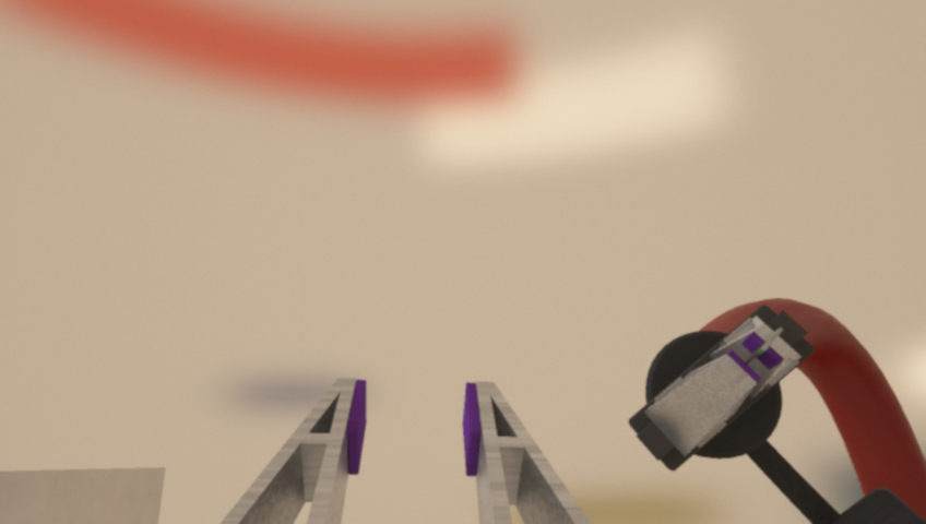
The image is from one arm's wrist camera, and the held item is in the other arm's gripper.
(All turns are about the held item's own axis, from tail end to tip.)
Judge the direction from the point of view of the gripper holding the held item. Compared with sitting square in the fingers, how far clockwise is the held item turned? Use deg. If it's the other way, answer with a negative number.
9
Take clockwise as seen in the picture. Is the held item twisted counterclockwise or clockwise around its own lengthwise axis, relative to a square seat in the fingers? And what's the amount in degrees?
Counterclockwise, 9 deg
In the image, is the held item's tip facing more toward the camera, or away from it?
Toward
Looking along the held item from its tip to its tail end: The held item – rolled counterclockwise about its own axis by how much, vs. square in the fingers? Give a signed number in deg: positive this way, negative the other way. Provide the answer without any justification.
9
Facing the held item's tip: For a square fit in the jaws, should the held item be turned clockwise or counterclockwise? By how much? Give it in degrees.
Clockwise, 9 deg
